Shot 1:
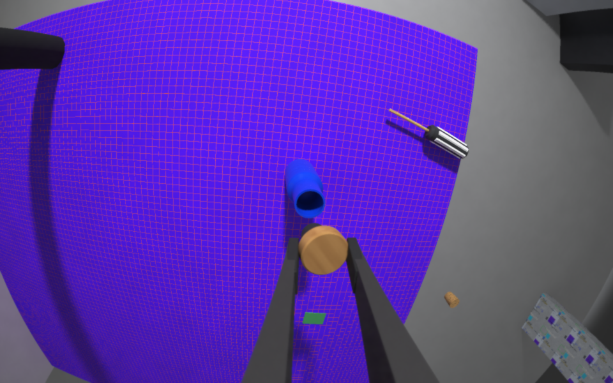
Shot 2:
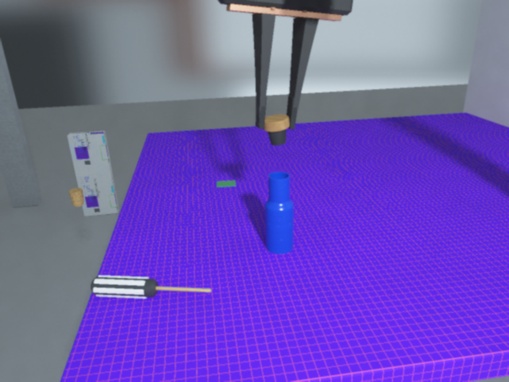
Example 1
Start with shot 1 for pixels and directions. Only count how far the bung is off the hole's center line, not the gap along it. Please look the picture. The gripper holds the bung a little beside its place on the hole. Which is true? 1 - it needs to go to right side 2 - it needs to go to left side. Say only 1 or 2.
1
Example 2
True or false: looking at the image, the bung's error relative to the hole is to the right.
False
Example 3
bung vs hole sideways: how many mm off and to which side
4 mm, left
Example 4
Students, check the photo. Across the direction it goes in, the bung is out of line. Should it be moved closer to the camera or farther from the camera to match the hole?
Closer
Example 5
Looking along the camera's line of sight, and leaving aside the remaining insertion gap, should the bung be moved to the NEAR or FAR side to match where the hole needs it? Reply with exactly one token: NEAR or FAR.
NEAR
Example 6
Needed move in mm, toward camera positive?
7 mm
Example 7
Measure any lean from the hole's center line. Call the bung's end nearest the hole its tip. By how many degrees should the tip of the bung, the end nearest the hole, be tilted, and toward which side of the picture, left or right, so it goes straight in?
8° to the right
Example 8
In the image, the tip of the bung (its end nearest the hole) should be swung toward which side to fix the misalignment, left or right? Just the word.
right
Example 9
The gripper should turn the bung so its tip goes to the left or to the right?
So the tip goes to the right.
